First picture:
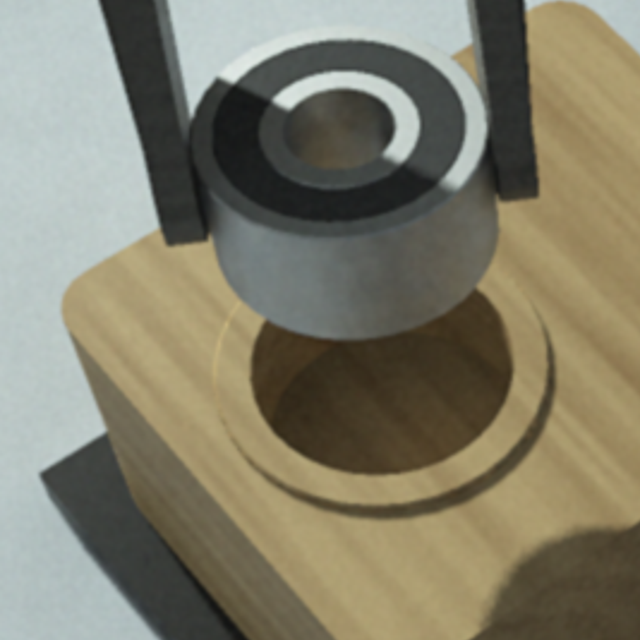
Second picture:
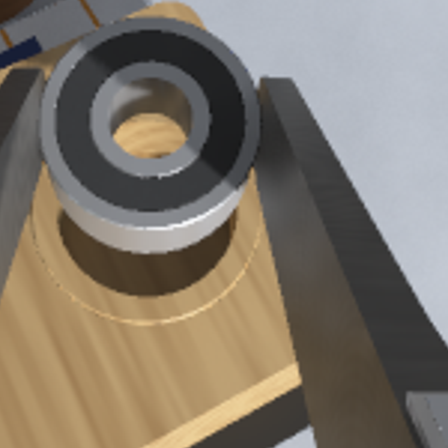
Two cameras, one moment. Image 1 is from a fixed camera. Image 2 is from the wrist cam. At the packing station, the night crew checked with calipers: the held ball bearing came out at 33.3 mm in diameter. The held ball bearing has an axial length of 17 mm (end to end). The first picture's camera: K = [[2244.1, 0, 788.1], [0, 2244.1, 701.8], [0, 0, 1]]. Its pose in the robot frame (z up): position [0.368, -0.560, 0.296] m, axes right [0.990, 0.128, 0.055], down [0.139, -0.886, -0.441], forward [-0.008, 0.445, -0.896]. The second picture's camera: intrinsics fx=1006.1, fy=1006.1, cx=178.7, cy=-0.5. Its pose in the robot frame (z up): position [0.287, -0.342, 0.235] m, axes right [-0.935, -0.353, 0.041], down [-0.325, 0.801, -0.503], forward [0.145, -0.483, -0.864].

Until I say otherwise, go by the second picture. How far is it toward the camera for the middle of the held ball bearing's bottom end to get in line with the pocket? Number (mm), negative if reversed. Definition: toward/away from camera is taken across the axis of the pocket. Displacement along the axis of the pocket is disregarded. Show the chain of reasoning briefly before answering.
The second picture: lower end at (149, 150), pocket at (147, 205)
The first picture: lower end at (357, 230), pocket at (382, 364)
Let g be the gap along the axis, d the offset away from the second picture's camera, and s the offset to the right in the second picture
s ≈ 0.0 mm
In the second picture it looks 8.8 mm out along the axis: 0.32 g + 0.95 d = 8.8
In the first picture it looks 15.8 mm out along the axis: 0.58 g - 0.82 d + 0.02 s = 15.8
Solving: g = 27.3 mm, d = 0.1 mm
=> +0.1
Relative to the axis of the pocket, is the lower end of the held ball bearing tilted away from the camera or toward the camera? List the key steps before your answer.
If it were straight, the held ball bearing would be seen about 22° from end-on
It's seen about 17° from end-on
Its rear end leans 22 - 17 = 5° toward the camera, so its lower end points away from the camera
=> away
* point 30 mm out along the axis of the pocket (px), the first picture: (355, 216)
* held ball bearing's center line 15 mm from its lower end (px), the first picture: (341, 137)
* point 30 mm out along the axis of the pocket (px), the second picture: (149, 144)
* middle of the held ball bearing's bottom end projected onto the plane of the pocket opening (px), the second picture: (147, 205)
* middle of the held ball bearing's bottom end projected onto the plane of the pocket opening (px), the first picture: (382, 364)
